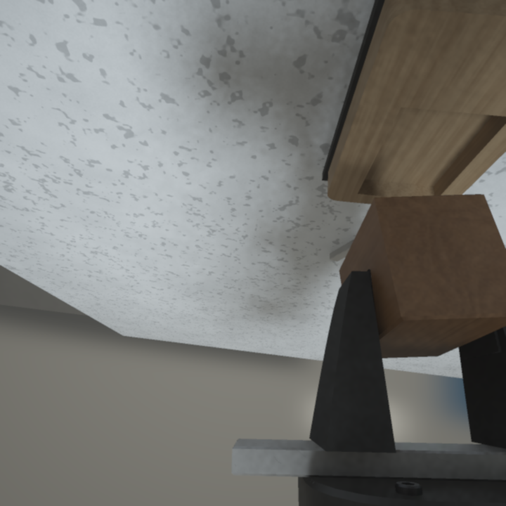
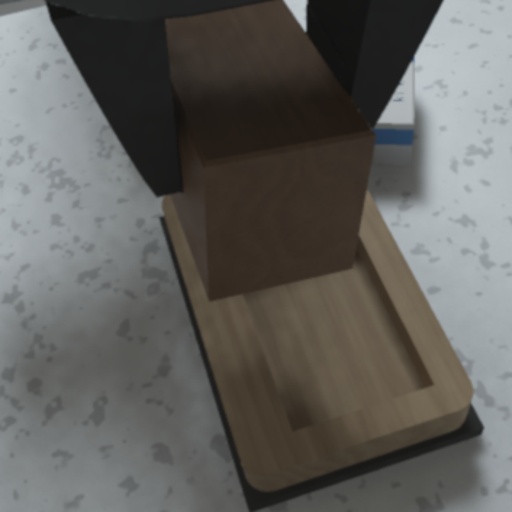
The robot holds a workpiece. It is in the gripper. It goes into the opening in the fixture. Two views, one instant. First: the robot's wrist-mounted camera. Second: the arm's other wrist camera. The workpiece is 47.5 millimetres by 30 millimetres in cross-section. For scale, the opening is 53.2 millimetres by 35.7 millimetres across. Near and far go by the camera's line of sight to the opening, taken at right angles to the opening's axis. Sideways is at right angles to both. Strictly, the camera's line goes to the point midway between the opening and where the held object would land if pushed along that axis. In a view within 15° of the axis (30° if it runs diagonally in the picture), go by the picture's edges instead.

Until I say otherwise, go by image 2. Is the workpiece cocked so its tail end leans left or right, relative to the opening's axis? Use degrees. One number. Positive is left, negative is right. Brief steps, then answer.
Leading end at (246, 208)
30 mm back along its center line: (248, 90)
If it were straight, that would be at (229, 103)
The difference has a component of 19.8 px right
At about 5.39 px/mm, that's 19.8 / 5.39 = 3.7 mm
Its tail end leans asin(3.7 / 30) = 7° that way, so its leading end points left
Final answer: -7

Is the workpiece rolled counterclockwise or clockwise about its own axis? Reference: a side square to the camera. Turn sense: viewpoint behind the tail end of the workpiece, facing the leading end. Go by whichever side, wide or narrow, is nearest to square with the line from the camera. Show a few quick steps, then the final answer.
Across its leading end, its midline runs from (182, 221) to (308, 196)
Square to the camera, that would run from (180, 207) to (312, 209)
So it's rolled about 18° counterclockwise
Final answer: counterclockwise

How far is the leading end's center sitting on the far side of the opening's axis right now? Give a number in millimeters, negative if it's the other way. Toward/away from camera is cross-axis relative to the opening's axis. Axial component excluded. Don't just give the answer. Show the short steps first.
Image 2: leading end at (246, 208), opening at (325, 318)
Image 1: leading end at (398, 237), opening at (420, 162)
Let g be the gap along the axis, d the offset away from image 2's camera, and s the offset to the right in image 2
s ≈ -15.8 mm
In image 2 it looks 24.4 mm out along the axis: 0.52 g + 0.85 d + 0.07 s = 24.4
In image 1 it looks 23.0 mm out along the axis: 0.81 g - 0.46 d + 0.37 s = 23.0
Solving: g = 39.1 mm, d = 6.1 mm
Final answer: 6.1

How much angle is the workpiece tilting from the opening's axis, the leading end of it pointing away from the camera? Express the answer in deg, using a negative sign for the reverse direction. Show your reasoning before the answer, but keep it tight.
If it were straight, the workpiece would be seen about 41° from end-on
It's seen about 47° from end-on
Its tail end leans 47 - 41 = 6° farther from the camera, so its leading end points closer to the camera
Final answer: -6

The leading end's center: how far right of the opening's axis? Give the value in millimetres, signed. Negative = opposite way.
-15.8

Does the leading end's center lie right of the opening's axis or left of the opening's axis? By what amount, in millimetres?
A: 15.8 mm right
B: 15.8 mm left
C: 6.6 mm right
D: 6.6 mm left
B

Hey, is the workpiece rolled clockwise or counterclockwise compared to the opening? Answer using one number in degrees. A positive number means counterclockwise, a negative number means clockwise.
1
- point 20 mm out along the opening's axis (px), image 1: (424, 206)
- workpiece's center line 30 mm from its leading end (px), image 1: (420, 326)
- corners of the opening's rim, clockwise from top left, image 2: (230, 260), (352, 222), (434, 385), (292, 431)
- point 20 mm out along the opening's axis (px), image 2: (323, 273)
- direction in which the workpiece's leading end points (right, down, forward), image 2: [-0.02, 0.65, 0.76]
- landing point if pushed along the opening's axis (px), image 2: (262, 305)
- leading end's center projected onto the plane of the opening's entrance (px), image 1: (394, 142)
